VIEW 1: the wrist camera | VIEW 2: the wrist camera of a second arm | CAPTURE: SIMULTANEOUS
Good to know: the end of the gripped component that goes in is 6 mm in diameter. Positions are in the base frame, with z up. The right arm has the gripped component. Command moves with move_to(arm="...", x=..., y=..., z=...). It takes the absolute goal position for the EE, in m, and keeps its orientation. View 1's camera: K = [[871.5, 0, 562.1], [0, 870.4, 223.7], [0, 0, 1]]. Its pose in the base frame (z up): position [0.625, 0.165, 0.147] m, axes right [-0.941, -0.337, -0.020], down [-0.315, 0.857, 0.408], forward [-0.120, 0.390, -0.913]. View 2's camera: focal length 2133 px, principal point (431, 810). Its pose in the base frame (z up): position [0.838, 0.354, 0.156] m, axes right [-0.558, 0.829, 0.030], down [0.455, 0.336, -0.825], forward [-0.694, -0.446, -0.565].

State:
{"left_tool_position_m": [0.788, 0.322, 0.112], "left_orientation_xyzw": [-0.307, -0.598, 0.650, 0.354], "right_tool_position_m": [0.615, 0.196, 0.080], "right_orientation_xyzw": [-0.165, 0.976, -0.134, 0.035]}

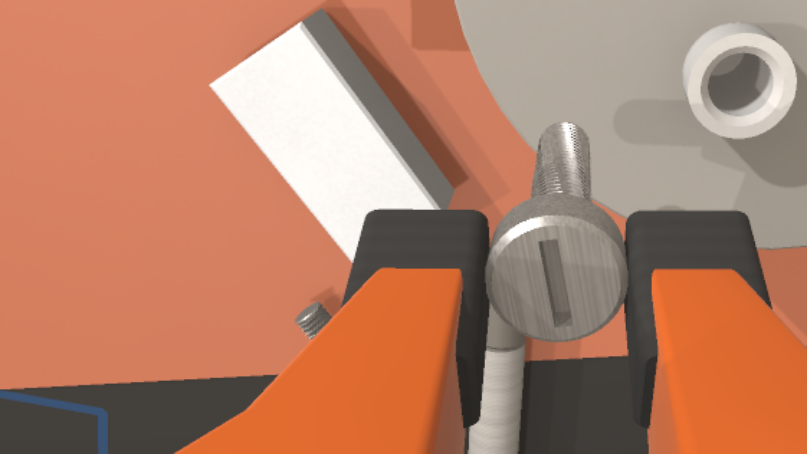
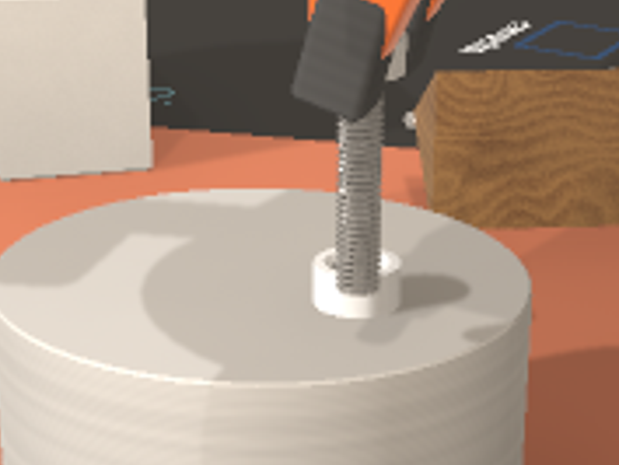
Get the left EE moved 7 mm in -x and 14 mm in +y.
move_to(arm="left", x=0.781, y=0.336, z=0.112)

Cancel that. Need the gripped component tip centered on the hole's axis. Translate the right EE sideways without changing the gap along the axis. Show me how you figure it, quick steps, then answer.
Now at [0.615, 0.196, 0.080]
Move by [-0.017, -0.012, 0.000]
x: 0.615 - 0.017 = 0.598
y: 0.196 - 0.012 = 0.184
z: 0.080 + 0.000 = 0.080
Answer: move_to(arm="right", x=0.598, y=0.184, z=0.080)
